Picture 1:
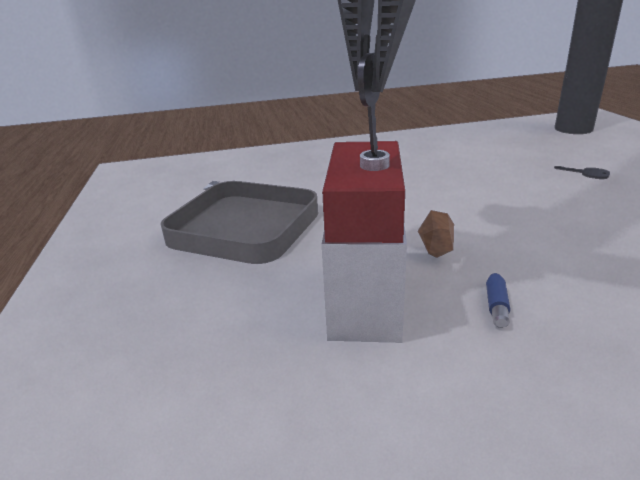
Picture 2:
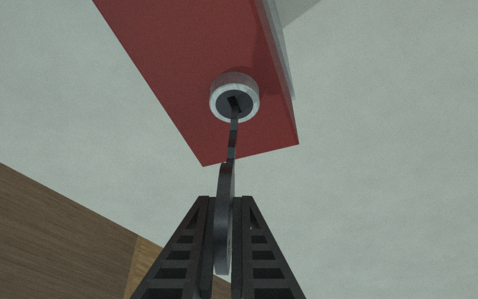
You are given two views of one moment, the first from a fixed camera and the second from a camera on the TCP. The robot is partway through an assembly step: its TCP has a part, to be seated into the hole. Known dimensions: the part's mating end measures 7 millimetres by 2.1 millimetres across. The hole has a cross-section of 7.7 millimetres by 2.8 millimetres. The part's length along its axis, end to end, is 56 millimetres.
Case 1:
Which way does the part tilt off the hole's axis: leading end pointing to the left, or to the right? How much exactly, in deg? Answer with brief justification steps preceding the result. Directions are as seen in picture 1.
Leading end at [374, 154]
50 mm back along its center line: [368, 65]
If it were straight, that would be at [375, 64]
The difference has a component of 6.5 px to the left
At about 1.89 px/mm, that's 6.5 / 1.89 = 3.4 mm
Its rear end leans asin(3.4 / 50) = 4° that way, so its leading end points to the right
=> 4 degrees right
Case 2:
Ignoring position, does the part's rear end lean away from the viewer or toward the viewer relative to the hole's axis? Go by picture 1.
Toward
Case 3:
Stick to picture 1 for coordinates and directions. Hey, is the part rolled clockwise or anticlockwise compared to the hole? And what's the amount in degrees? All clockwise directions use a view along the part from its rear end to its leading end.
19 degrees clockwise
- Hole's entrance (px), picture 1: [374, 154]
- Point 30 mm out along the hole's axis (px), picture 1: [374, 102]
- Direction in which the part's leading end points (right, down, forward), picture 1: [0.12, 0.85, 0.50]
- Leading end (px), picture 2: [235, 107]
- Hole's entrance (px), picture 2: [234, 105]
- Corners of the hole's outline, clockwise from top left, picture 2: [226, 97], [234, 95], [241, 112], [234, 114]
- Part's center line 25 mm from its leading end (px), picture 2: [230, 165]
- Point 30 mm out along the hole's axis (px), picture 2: [233, 172]
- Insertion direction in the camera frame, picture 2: [0.00, -0.73, 0.69]
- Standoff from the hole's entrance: 0.3 mm
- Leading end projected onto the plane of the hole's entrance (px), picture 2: [235, 107]
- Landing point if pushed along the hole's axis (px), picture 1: [374, 154]
